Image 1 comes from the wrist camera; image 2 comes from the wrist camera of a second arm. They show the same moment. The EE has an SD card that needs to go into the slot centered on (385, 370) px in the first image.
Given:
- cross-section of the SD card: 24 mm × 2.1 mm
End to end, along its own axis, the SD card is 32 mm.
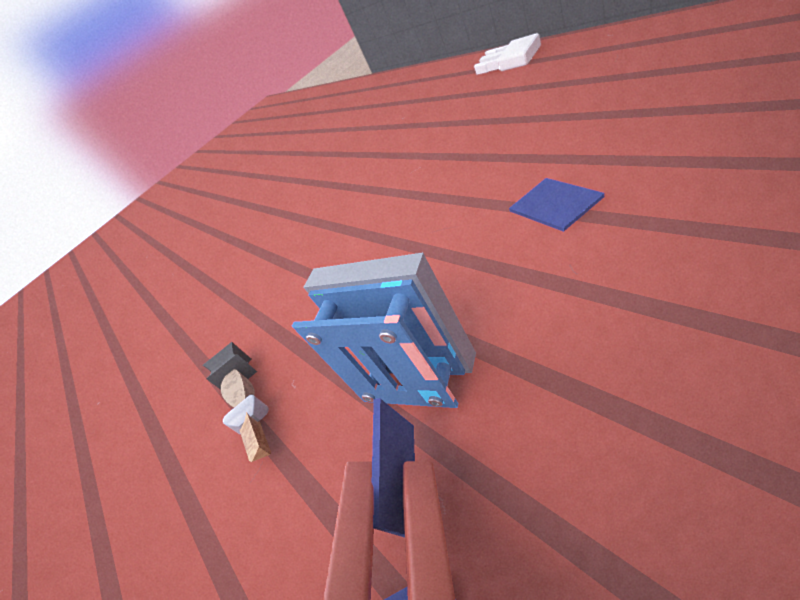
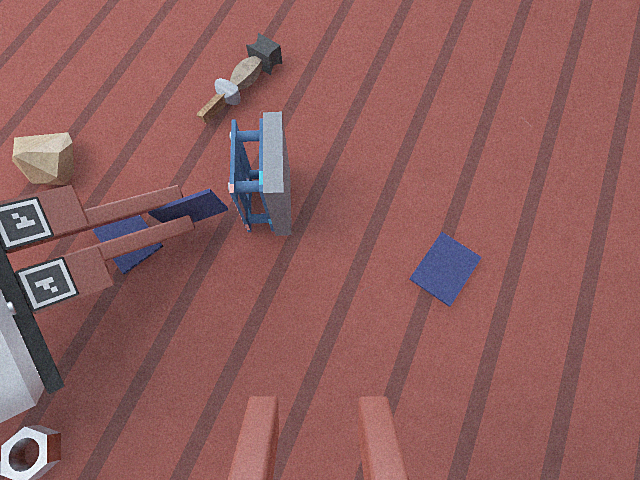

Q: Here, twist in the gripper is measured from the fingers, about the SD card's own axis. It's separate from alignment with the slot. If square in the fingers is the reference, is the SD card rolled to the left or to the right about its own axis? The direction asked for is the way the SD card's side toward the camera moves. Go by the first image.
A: Left
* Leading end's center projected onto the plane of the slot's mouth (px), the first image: [405, 380]

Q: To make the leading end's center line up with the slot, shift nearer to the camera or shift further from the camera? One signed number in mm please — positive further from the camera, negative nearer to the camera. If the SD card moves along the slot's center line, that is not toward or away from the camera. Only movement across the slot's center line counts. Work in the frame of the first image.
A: -2.1
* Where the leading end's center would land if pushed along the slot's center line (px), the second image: [242, 198]

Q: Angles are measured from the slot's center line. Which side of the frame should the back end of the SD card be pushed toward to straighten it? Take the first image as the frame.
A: Left

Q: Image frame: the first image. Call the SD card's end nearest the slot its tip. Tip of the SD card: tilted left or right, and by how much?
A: Left by 17°
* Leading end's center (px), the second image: [219, 199]
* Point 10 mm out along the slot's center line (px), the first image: [375, 398]
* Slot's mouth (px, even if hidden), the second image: [240, 185]
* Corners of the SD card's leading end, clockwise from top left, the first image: [373, 398], [380, 397], [413, 424], [407, 425]
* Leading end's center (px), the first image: [395, 412]
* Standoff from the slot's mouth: 11.3 mm
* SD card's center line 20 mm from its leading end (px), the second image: [182, 213]
